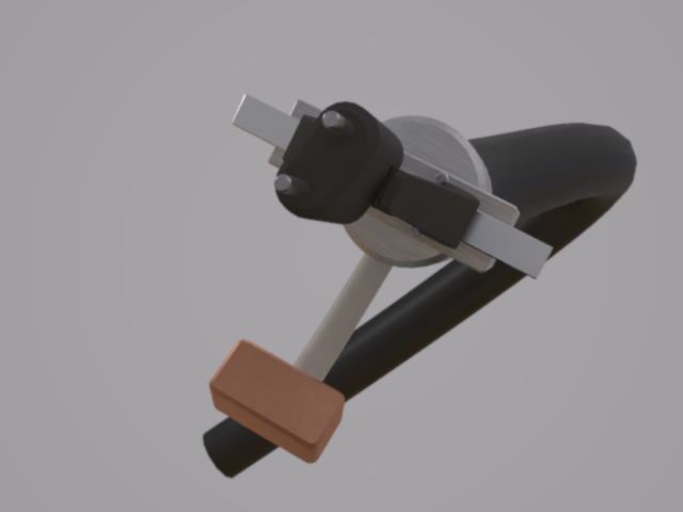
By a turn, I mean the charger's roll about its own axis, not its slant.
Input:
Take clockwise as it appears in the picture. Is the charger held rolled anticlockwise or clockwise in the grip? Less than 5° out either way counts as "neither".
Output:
Clockwise
